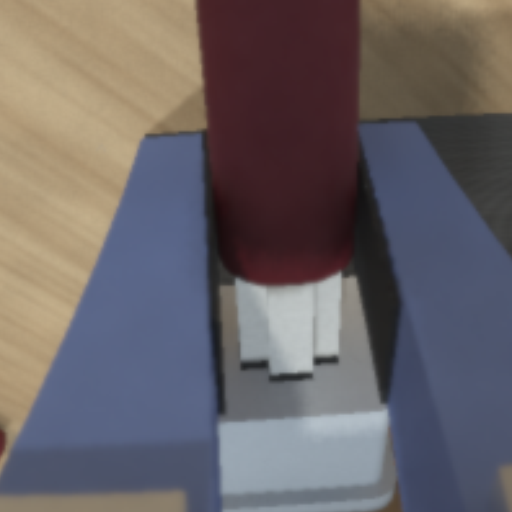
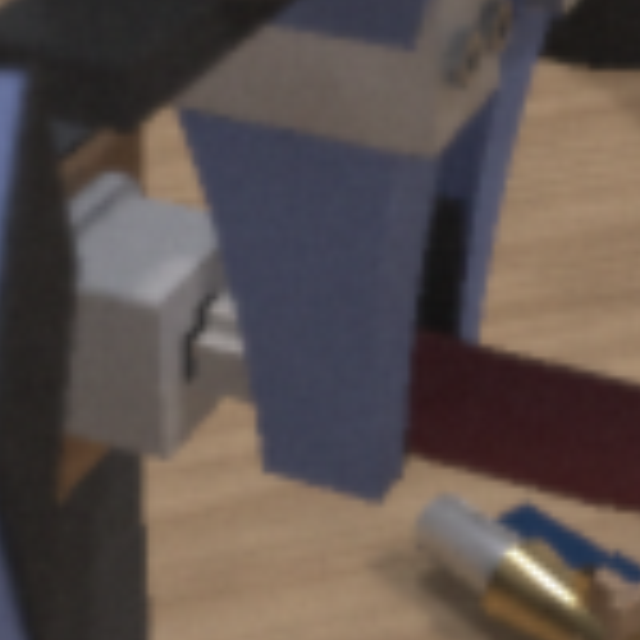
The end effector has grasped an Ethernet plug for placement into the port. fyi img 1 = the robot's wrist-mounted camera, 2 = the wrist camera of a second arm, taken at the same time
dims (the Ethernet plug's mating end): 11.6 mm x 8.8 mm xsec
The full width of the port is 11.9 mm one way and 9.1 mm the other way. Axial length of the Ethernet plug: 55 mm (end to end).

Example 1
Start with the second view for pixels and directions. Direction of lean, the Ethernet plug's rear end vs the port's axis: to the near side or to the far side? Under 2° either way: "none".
none
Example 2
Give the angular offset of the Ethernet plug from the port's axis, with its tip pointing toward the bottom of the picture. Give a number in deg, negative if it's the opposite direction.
0
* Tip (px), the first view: [287, 339]
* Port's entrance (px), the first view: [287, 345]
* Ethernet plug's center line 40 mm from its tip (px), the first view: [280, 52]
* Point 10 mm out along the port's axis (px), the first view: [287, 288]
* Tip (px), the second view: [215, 341]
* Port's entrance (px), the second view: [206, 339]
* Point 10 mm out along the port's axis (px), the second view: [282, 358]
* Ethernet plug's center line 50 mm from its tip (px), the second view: [624, 446]
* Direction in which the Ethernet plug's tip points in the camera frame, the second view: [-0.90, -0.23, 0.37]
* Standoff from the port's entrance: 1.1 mm
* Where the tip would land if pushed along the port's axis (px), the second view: [206, 339]
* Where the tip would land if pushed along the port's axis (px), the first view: [287, 345]
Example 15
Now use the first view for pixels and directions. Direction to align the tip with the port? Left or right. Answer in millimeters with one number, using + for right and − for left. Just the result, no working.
0.0
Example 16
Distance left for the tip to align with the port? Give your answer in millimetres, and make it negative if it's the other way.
0.0
